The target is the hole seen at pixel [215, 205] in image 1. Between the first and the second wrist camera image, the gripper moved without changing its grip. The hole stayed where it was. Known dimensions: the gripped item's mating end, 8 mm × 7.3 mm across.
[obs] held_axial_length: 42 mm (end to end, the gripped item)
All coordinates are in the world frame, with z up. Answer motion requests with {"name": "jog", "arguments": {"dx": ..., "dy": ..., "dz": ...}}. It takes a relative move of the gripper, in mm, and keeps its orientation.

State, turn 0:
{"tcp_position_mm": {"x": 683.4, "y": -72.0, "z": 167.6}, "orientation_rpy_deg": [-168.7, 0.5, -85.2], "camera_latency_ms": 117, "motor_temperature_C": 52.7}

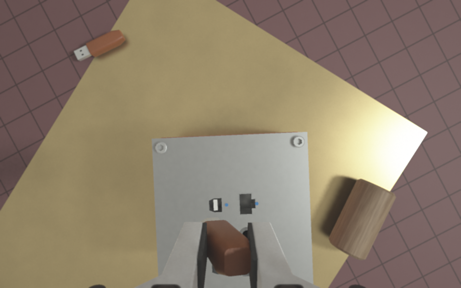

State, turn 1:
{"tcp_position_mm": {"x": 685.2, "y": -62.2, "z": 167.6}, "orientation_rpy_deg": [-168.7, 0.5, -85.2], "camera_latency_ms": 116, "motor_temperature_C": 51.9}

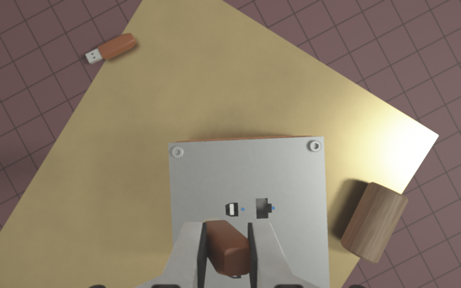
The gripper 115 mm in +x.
{"name": "jog", "arguments": {"dx": 115.0, "dy": 0.0, "dz": 0.0}}

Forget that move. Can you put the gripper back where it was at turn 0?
{"name": "jog", "arguments": {"dx": -1.8, "dy": -9.8, "dz": 0.0}}
